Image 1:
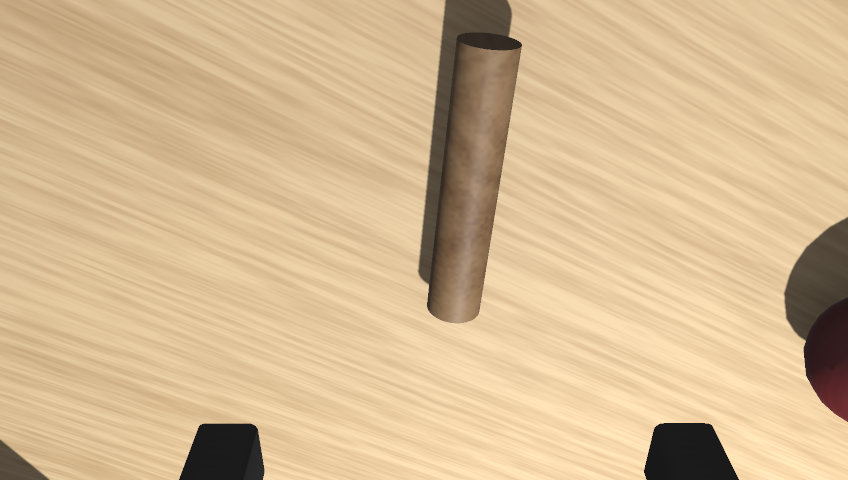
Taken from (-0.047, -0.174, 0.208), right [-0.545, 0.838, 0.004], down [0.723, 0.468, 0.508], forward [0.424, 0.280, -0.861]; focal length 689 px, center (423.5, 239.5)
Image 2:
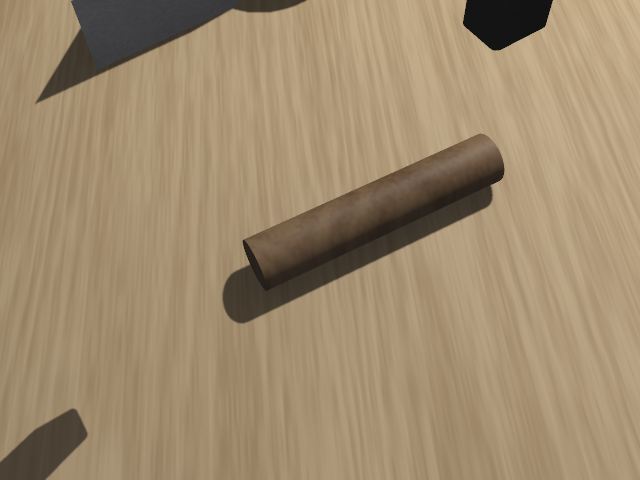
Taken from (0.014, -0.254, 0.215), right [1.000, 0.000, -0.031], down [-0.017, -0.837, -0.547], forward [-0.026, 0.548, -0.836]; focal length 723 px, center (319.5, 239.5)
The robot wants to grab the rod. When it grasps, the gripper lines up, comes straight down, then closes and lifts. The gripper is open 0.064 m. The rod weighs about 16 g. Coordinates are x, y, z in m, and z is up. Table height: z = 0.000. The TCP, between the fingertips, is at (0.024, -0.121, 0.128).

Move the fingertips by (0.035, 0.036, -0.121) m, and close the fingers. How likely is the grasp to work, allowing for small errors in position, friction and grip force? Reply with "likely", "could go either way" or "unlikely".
likely

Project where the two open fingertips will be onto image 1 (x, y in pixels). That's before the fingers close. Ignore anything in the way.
(378, 283) and (560, 283)

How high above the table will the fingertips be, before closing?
0.007 m
